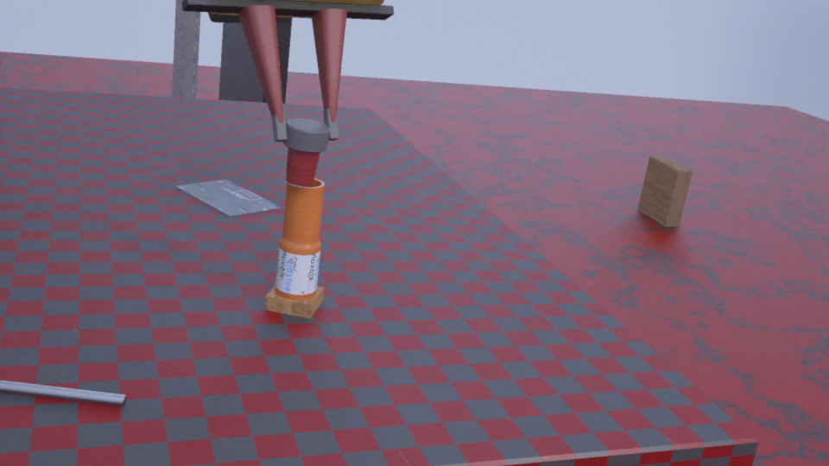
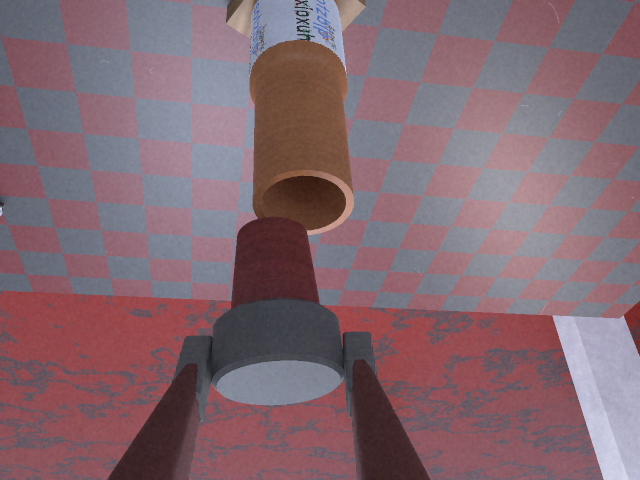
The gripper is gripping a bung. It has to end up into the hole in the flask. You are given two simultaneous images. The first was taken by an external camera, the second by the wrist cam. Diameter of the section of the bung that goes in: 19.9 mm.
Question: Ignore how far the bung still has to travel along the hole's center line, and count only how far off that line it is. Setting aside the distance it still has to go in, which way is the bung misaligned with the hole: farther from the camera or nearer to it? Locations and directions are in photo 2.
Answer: Farther

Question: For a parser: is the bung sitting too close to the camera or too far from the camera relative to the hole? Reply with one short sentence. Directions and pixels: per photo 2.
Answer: It is too far from the camera.

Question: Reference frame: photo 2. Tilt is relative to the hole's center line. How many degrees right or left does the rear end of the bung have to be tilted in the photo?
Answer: 1.9° left.

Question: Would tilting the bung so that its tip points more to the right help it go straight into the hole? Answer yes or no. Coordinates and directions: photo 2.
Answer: yes

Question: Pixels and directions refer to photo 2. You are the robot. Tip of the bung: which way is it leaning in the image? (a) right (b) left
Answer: b

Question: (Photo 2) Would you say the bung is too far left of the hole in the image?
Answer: Yes

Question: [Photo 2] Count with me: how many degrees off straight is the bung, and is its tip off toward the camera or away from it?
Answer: 3.3 degrees, toward the camera.

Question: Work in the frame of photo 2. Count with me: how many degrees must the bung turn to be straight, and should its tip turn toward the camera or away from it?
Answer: 3.3 degrees, away from the camera.

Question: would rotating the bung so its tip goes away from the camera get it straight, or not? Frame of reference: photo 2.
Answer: yes
